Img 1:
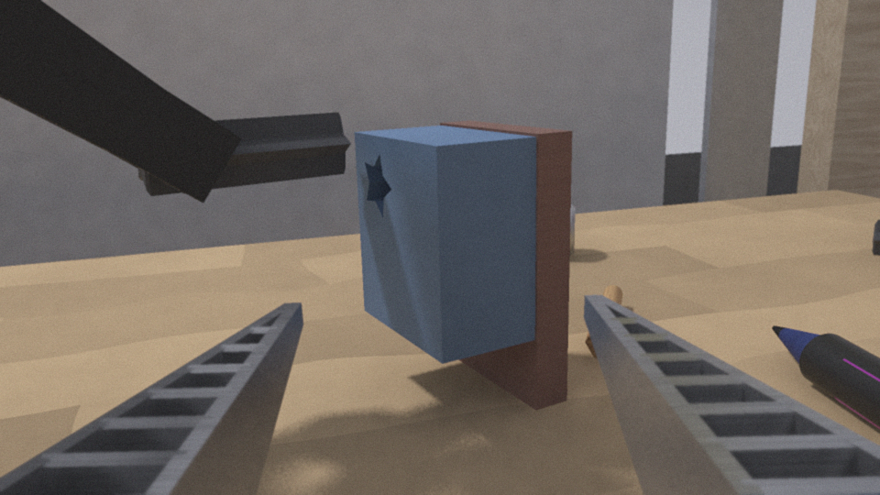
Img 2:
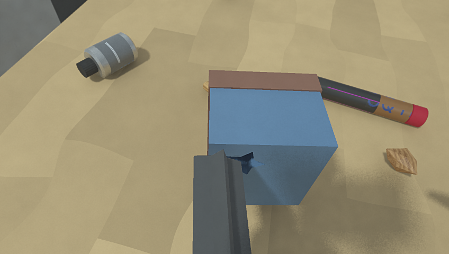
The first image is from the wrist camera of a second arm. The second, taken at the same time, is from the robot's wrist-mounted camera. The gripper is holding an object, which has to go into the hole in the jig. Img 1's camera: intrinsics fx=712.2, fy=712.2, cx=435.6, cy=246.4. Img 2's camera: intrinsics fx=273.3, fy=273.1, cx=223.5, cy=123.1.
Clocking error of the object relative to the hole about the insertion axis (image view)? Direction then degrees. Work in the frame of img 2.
CCW 3.3 deg
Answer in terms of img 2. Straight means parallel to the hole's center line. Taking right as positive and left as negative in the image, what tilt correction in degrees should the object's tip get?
2.7°
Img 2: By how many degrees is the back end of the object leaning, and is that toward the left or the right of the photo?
2.7°, toward the right.
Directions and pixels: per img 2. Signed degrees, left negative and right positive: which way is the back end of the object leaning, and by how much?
+2.7°
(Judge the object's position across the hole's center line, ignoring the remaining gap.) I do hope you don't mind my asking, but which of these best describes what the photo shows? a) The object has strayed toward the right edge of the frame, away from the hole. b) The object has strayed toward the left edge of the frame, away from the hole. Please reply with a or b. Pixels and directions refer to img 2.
b
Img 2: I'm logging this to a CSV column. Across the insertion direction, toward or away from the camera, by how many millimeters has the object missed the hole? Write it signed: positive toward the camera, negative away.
14.5
